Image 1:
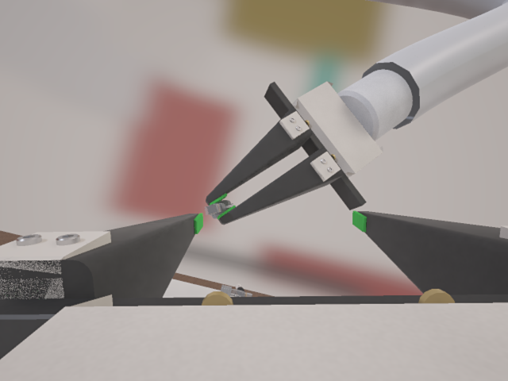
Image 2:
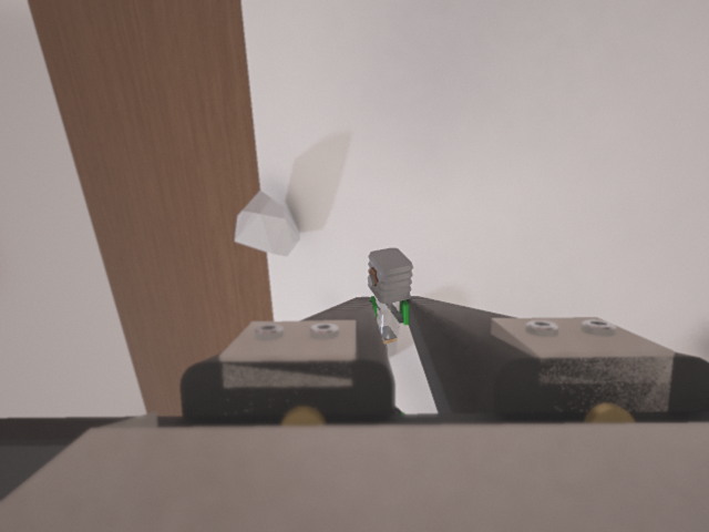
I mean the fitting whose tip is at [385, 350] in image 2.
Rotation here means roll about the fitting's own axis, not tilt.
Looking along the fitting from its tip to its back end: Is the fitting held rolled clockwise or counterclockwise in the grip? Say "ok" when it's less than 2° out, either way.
Clockwise
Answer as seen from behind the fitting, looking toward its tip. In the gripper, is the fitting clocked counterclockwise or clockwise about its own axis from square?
Counterclockwise
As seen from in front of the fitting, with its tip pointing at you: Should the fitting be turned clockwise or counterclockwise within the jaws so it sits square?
Counterclockwise
